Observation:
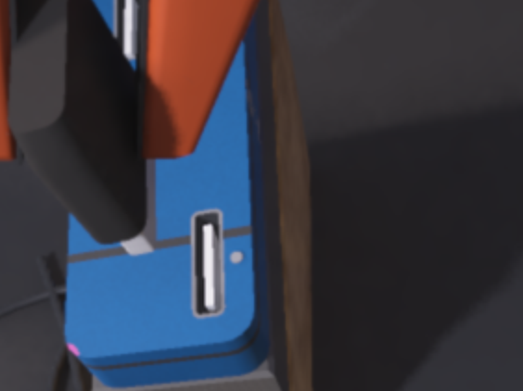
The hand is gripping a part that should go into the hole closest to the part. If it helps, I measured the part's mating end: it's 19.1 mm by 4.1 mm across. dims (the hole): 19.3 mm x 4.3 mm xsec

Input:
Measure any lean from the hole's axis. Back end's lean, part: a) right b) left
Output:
b

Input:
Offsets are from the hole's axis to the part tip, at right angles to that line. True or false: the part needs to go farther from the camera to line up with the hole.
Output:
True

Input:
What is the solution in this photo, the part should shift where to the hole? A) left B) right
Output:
B

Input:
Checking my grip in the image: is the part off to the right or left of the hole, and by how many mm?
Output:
Left, 4 mm
